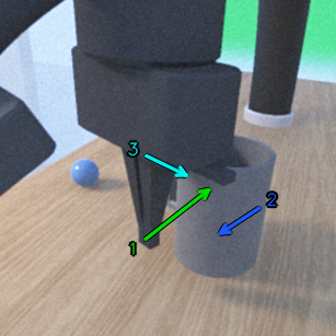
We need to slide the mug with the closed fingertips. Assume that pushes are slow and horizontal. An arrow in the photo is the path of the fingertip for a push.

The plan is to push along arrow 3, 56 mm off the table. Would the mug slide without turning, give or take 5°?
Yes.
